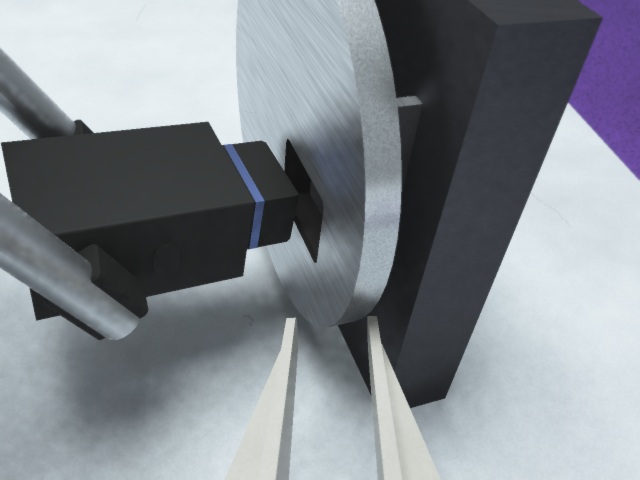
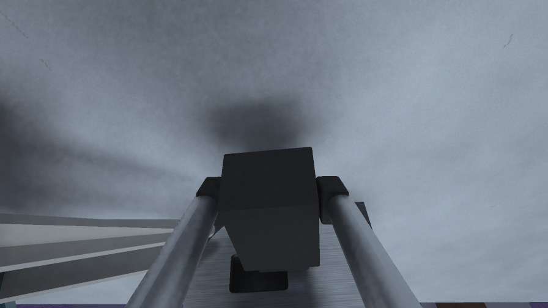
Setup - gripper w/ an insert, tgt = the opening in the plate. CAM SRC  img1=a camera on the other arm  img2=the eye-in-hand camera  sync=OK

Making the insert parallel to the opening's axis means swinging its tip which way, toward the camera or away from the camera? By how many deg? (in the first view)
Toward, 7 degrees
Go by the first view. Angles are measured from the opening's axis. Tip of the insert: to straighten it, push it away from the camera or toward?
Toward
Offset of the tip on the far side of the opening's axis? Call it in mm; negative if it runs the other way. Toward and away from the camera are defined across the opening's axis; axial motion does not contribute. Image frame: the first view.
13.6
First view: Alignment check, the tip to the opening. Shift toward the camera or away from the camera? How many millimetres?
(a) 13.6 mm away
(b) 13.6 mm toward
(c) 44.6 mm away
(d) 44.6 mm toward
b
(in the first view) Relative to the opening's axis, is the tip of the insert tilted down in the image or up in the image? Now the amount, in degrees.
0 degrees
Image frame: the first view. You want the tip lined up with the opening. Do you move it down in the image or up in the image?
Down
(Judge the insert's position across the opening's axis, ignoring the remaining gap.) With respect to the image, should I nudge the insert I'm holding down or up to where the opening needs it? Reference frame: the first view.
down
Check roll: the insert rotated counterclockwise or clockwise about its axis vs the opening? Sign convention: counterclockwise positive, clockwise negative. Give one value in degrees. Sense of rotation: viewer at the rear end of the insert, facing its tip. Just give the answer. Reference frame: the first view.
-2
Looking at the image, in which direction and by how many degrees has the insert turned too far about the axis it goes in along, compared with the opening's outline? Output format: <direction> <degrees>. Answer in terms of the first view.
clockwise 2
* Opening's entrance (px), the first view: (301, 200)
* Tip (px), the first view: (277, 190)
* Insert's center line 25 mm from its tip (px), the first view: (184, 204)
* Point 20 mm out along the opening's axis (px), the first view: (220, 212)
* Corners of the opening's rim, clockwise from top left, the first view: (287, 140), (322, 204), (315, 261), (283, 196)
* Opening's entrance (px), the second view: (258, 271)
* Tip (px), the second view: (284, 255)
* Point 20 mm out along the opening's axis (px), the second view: (256, 249)
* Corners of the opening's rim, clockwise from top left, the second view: (233, 255), (283, 253), (286, 288), (231, 291)
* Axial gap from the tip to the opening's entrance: 1.8 mm
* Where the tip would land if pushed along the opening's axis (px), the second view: (284, 257)
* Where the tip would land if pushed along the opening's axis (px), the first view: (284, 189)
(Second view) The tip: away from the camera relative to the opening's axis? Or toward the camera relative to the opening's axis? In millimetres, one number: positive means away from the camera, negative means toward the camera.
6.3
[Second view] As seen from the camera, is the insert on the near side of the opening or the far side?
far
